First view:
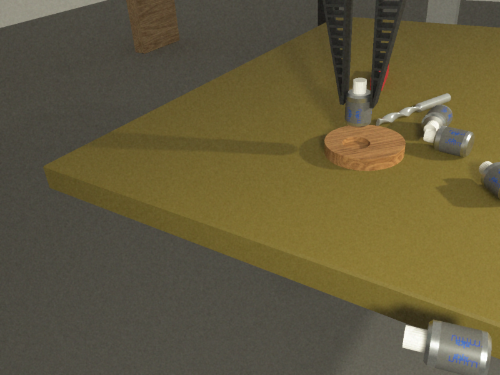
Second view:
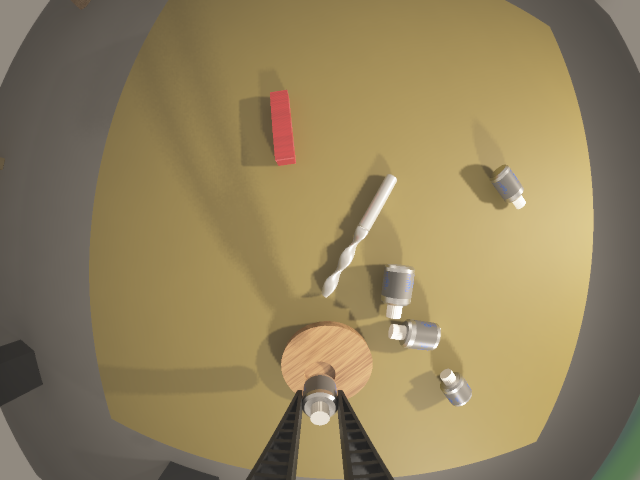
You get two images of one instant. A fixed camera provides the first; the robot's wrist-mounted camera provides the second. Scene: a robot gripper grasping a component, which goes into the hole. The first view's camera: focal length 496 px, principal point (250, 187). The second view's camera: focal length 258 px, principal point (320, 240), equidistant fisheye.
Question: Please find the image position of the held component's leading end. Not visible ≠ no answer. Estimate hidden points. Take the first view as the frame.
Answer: (357, 123)

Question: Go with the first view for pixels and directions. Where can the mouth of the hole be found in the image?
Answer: (356, 142)

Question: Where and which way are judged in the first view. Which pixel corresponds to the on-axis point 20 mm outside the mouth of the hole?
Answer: (357, 124)

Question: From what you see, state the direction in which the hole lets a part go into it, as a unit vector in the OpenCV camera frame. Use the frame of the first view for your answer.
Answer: [0.06, 0.86, 0.51]

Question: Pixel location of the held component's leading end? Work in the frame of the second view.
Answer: (320, 385)

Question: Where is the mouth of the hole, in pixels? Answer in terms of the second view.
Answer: (319, 374)

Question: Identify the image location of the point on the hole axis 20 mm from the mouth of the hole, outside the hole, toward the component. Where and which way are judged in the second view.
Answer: (319, 386)

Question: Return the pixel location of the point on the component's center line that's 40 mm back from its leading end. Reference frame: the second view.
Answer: (320, 414)

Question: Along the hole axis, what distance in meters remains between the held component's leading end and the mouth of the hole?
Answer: 0.0210 m

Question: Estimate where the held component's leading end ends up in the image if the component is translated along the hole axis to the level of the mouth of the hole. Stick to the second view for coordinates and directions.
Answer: (320, 373)

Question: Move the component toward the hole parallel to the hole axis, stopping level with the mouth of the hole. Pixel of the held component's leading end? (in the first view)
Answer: (356, 142)

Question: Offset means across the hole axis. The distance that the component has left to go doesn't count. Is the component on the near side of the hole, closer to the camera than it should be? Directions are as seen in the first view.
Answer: No

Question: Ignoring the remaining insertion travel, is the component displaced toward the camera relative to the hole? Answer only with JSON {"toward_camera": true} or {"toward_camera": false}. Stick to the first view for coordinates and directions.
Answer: {"toward_camera": false}

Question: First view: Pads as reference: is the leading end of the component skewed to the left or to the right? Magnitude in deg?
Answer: 0°

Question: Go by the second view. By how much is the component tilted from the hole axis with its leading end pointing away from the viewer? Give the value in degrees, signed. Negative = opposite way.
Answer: 0
